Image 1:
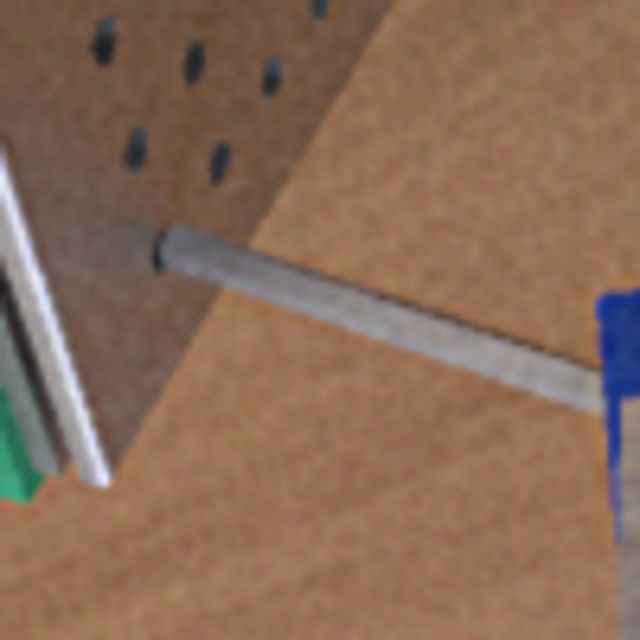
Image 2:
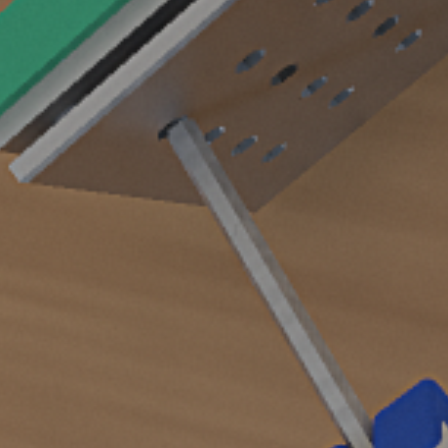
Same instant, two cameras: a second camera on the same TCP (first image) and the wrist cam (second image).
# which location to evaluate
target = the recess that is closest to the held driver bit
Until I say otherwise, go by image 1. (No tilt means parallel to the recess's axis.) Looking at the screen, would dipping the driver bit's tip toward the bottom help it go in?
Yes

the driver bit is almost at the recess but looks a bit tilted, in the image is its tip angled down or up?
its tip is angled up.
